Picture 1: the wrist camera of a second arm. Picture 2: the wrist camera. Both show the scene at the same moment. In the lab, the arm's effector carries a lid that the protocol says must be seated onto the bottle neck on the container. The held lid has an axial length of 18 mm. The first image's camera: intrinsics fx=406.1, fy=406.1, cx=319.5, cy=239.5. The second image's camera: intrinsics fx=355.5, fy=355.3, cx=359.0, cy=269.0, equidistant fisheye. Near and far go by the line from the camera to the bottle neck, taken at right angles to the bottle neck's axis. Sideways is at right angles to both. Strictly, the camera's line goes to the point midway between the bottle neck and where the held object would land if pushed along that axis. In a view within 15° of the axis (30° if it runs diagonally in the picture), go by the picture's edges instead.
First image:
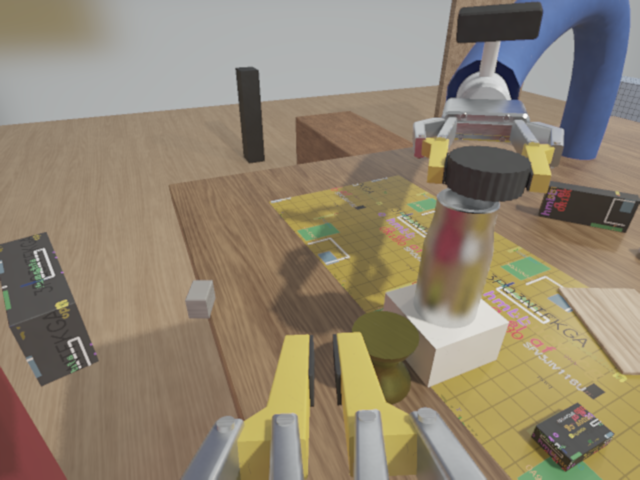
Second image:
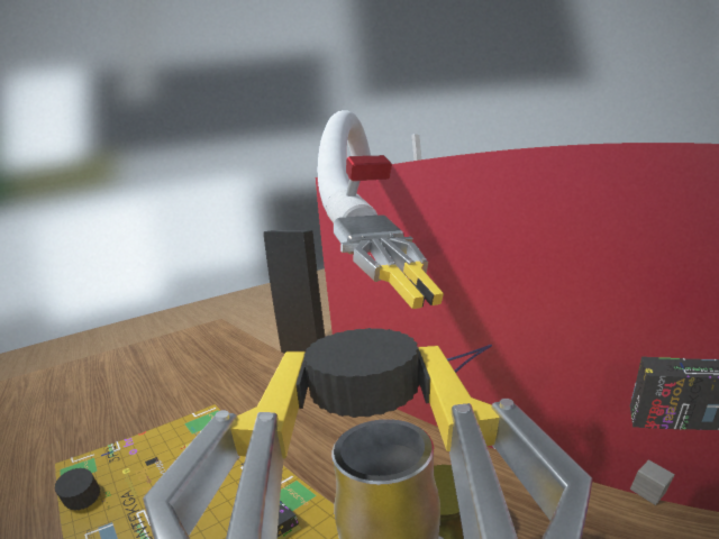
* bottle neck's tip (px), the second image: [382, 447]
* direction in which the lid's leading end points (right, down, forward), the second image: [0.09, 0.98, 0.20]
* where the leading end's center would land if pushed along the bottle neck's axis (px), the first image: [476, 212]
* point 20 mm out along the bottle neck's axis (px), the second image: [379, 409]
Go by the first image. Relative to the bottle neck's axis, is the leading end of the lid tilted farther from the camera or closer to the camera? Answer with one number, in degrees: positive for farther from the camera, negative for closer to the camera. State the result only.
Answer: 0
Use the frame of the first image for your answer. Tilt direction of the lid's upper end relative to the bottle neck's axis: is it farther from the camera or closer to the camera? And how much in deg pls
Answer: 0°
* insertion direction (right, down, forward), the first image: [-0.01, 0.85, 0.53]
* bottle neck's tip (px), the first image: [468, 198]
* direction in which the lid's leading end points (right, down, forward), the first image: [-0.01, 0.85, 0.53]
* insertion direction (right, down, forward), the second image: [0.09, 0.98, 0.20]
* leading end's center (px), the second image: [364, 386]
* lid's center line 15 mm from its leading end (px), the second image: [361, 356]
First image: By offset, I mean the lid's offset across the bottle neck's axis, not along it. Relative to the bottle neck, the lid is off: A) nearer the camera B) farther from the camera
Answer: A
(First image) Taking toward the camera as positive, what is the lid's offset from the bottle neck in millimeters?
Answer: 19.6 mm
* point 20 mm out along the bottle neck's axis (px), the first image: [474, 172]
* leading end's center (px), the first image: [482, 185]
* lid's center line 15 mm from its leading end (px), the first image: [488, 163]
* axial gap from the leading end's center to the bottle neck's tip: 1.97 cm
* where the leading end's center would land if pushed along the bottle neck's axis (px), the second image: [367, 421]
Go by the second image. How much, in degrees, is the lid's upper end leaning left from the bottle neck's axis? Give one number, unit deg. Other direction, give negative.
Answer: 0
